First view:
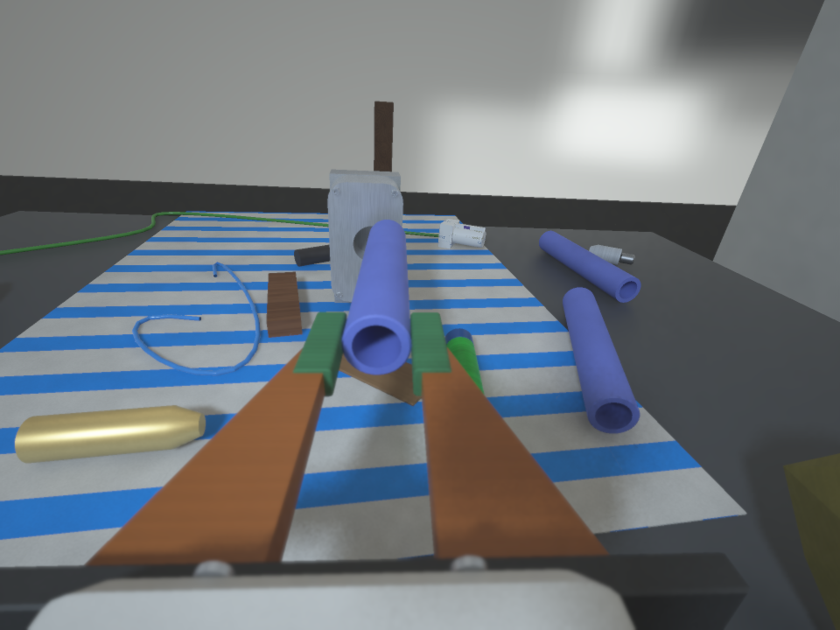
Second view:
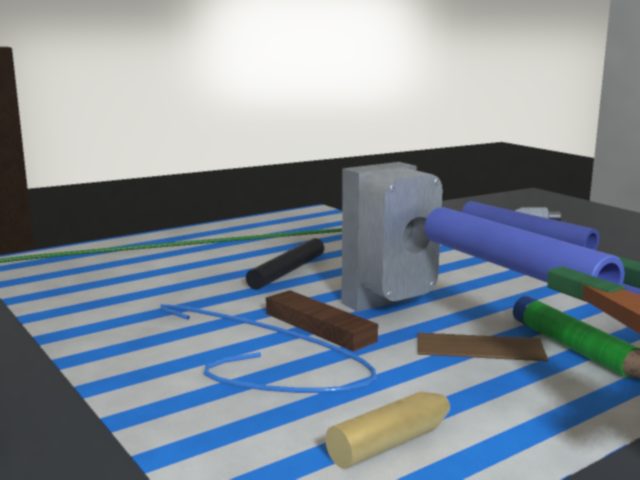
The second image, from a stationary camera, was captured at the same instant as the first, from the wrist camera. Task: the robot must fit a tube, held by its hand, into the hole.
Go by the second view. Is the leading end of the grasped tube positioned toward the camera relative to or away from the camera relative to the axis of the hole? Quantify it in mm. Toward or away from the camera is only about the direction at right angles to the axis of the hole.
Away, 6.0 mm
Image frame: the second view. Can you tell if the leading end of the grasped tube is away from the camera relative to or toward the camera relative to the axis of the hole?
Away
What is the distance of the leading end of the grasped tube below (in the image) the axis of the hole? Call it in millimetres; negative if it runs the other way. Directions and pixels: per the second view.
-10.8
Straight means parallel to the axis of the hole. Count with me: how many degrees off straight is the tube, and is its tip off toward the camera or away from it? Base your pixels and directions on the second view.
5 degrees, away from the camera.
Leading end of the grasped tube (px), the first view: [387, 238]
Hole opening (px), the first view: [371, 244]
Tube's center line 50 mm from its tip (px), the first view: [384, 263]
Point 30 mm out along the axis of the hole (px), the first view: [372, 260]
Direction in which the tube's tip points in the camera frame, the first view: [-0.03, -0.44, 0.90]
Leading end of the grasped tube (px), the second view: [439, 225]
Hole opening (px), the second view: [417, 235]
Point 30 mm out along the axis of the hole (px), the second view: [448, 246]
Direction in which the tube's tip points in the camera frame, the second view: [-0.47, -0.21, 0.86]
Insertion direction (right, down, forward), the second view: [-0.54, -0.23, 0.81]
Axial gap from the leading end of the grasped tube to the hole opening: 10.2 mm
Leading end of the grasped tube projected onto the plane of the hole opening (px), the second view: [429, 221]
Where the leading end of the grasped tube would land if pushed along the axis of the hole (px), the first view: [386, 233]
